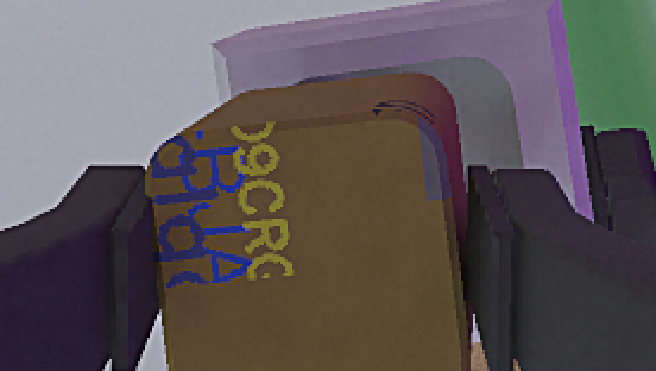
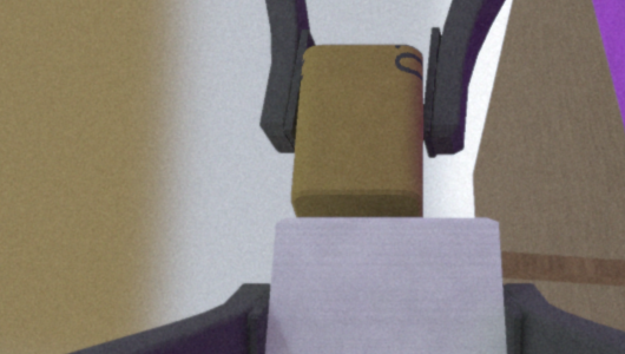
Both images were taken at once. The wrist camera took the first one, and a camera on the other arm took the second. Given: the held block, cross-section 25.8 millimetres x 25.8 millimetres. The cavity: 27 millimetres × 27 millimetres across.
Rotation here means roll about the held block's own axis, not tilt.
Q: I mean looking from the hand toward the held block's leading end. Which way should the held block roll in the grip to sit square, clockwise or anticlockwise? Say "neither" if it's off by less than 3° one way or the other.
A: Clockwise
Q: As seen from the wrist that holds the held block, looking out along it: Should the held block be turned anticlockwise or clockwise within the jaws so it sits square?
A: Clockwise
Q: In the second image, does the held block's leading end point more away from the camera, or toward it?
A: Toward
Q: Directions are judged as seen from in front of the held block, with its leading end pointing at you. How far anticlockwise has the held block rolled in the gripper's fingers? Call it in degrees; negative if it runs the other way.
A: -7
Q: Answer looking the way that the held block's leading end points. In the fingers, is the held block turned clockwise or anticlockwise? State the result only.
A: Anticlockwise
